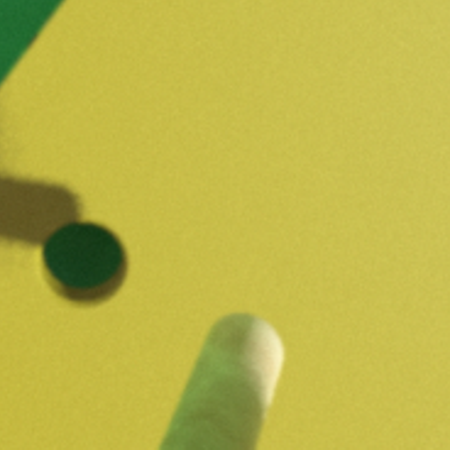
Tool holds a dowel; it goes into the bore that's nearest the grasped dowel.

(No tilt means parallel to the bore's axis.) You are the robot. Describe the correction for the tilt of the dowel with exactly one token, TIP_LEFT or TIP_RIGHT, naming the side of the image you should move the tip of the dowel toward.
TIP_LEFT

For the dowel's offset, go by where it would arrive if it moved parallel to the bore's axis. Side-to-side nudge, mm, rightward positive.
-10 mm

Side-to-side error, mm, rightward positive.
10 mm

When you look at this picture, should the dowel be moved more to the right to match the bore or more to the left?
left
